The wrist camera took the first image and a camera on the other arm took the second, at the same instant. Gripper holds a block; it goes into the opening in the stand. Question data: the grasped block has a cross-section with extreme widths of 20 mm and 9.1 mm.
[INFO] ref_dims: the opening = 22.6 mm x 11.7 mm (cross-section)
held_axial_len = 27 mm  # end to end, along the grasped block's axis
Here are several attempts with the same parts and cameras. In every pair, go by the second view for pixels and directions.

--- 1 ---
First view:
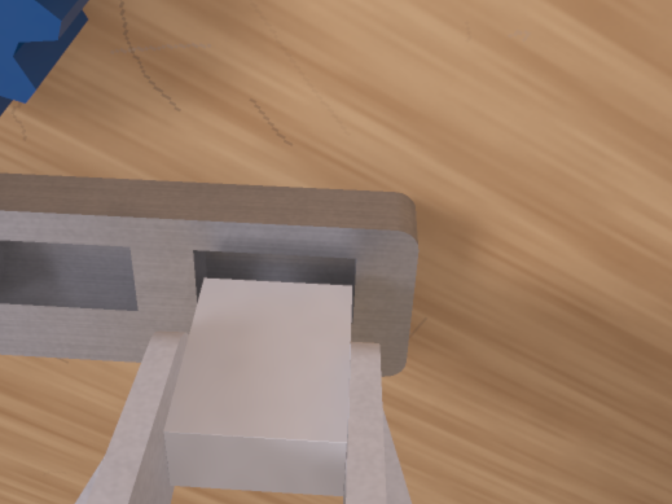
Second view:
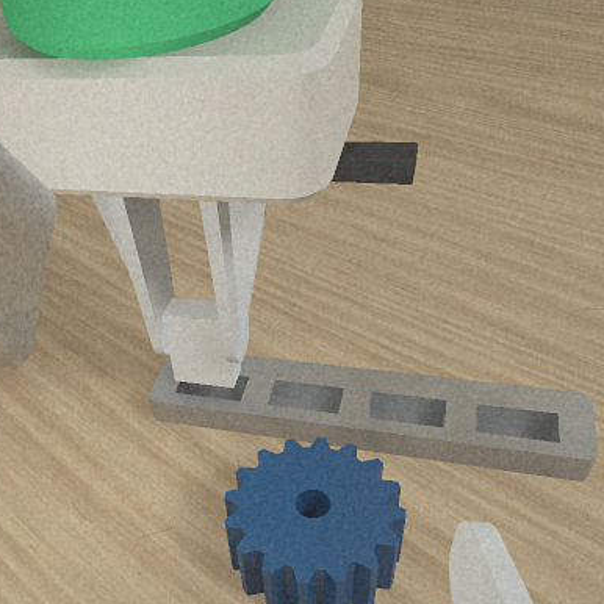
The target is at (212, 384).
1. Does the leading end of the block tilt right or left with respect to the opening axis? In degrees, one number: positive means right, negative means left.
+0.1
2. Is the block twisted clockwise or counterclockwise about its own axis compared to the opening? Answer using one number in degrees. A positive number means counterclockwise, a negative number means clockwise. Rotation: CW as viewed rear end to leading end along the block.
0.0
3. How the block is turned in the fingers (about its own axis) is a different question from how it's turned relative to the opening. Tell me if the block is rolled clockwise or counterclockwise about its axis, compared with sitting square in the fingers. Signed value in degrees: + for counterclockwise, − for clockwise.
0.0
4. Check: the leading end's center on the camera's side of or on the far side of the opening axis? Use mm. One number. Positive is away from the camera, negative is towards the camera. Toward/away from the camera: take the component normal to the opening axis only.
0
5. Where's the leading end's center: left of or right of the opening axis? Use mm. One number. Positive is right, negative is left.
-1

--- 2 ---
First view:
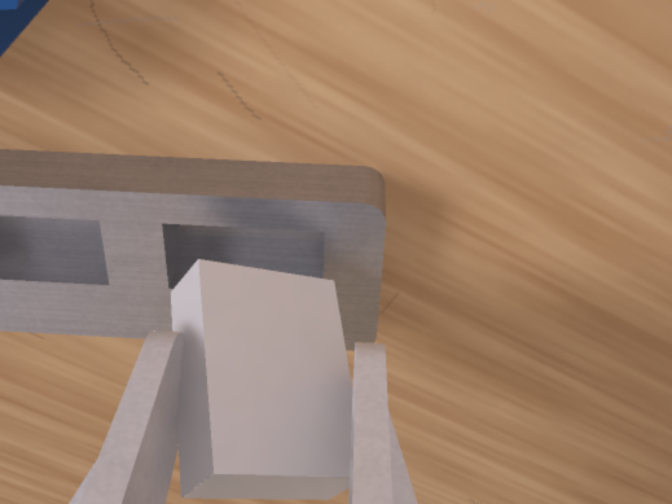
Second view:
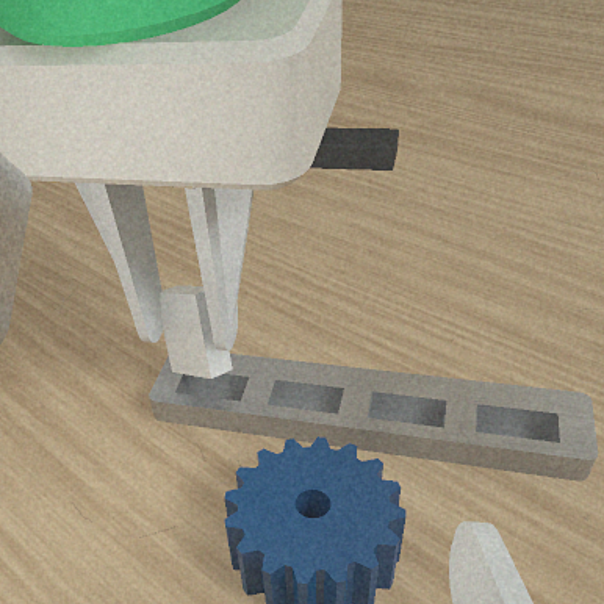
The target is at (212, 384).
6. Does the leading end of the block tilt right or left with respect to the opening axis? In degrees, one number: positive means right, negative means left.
+1.9
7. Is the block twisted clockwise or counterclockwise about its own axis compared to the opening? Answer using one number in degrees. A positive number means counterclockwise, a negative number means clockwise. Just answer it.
-28.2
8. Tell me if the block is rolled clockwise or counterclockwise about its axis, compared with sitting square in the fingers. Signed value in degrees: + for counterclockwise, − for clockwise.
-30.5
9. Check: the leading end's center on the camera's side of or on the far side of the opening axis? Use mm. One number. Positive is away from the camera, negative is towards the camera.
-1
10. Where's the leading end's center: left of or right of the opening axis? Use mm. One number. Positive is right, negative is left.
-3

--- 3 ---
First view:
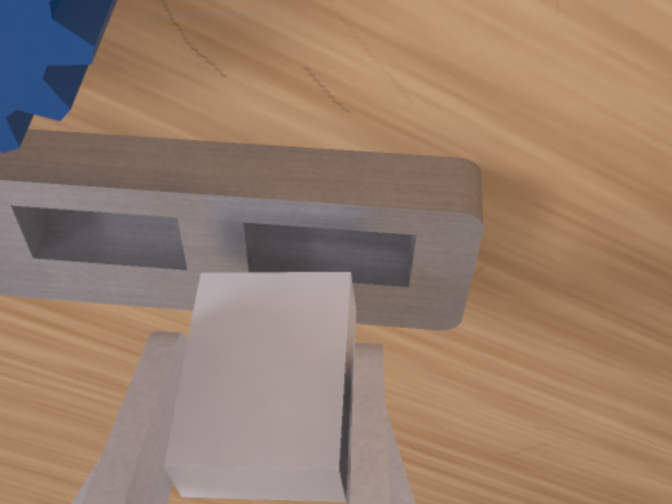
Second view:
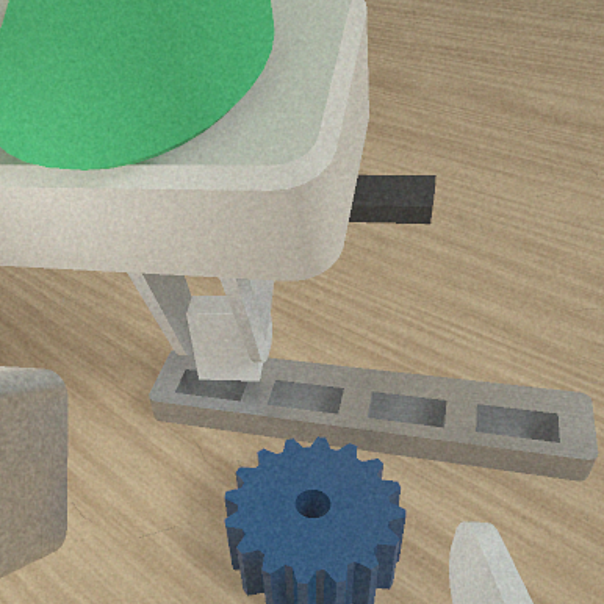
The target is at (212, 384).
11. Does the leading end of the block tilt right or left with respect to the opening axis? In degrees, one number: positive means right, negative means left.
+1.0
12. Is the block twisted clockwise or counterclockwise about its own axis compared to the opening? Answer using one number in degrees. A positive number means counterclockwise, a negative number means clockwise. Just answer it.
+6.6
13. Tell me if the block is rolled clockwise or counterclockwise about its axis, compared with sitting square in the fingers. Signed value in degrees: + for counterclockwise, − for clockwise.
+6.9
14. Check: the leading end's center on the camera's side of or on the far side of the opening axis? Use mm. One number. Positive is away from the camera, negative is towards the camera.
0
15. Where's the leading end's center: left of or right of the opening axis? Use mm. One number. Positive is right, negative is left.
+7

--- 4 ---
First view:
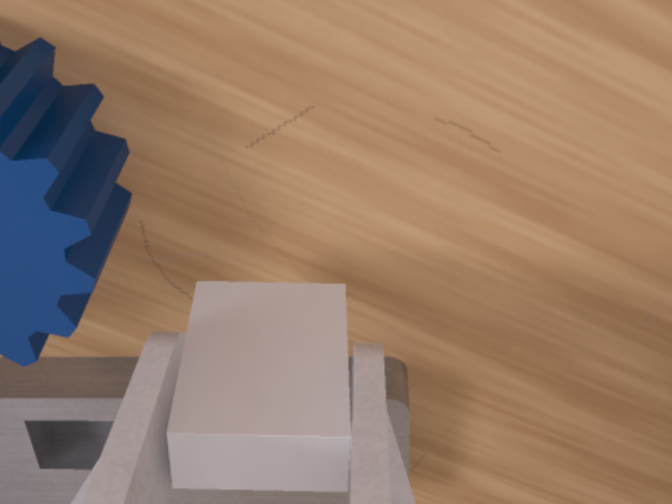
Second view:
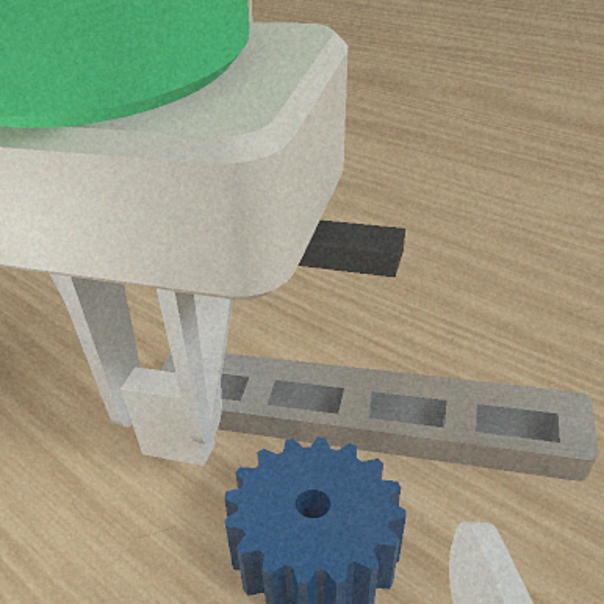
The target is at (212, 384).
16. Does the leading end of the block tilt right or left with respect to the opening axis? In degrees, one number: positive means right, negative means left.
+2.1
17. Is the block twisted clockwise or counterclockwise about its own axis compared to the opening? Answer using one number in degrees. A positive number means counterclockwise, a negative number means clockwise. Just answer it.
-3.9
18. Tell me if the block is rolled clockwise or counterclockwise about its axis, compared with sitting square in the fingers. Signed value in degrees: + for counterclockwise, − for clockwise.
0.0
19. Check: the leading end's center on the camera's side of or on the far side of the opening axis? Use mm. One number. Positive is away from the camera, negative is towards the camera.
-29
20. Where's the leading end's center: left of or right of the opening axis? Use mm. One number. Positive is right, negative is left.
-14

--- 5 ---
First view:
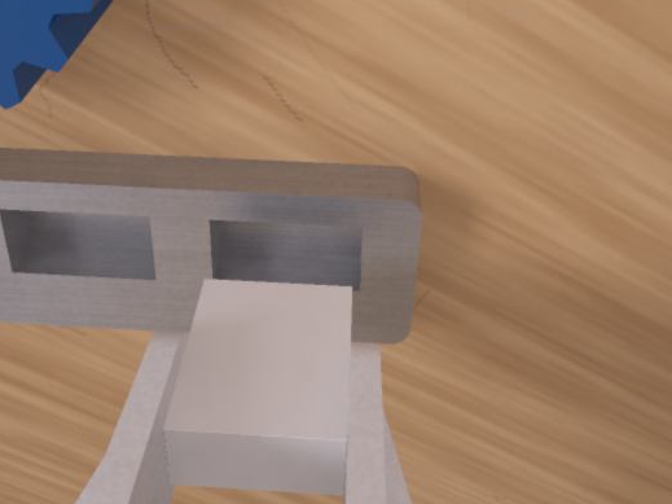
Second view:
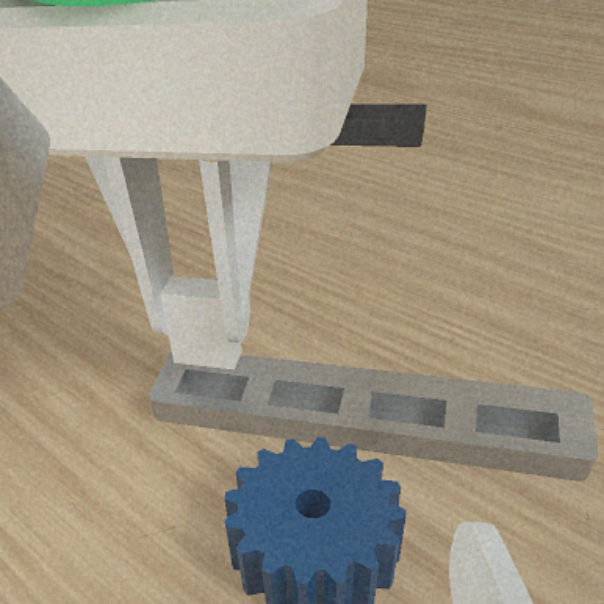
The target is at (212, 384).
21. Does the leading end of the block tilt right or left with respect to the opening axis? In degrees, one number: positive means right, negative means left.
0.0
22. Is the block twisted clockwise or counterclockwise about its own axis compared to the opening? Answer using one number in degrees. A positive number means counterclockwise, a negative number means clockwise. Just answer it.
0.0
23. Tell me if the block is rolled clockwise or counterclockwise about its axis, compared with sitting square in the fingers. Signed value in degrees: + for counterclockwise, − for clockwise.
0.0
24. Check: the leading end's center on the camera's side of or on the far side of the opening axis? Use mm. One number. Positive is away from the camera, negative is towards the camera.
0
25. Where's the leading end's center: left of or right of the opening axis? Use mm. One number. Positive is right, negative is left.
0
